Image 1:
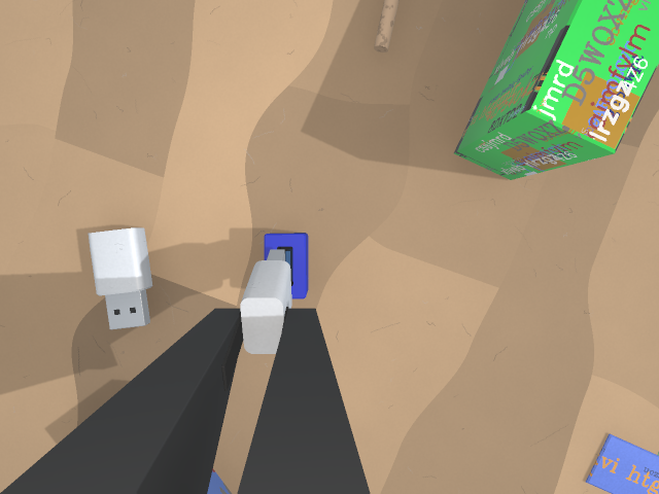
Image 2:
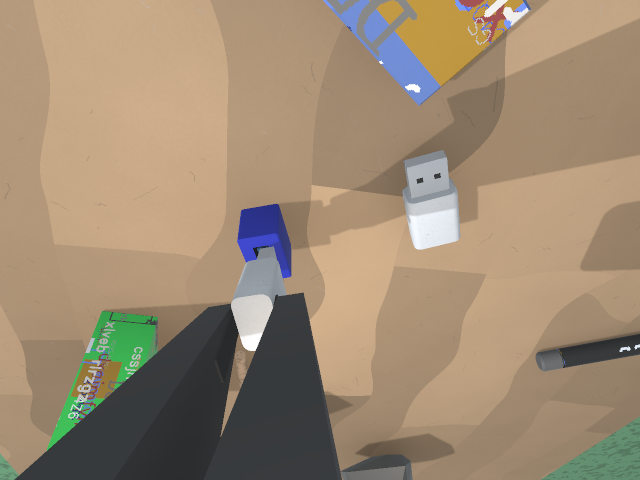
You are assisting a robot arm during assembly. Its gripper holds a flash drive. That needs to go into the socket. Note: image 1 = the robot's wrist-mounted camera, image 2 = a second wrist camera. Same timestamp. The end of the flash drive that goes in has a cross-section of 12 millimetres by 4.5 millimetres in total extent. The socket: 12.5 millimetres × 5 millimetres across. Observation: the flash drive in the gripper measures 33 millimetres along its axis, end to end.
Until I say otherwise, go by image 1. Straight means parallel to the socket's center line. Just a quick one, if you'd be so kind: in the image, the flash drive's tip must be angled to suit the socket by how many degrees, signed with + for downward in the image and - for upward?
+20°
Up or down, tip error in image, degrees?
Up 20°
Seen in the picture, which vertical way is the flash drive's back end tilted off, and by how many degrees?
Down, 20°
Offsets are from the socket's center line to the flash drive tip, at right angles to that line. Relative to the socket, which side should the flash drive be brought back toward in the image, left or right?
Right
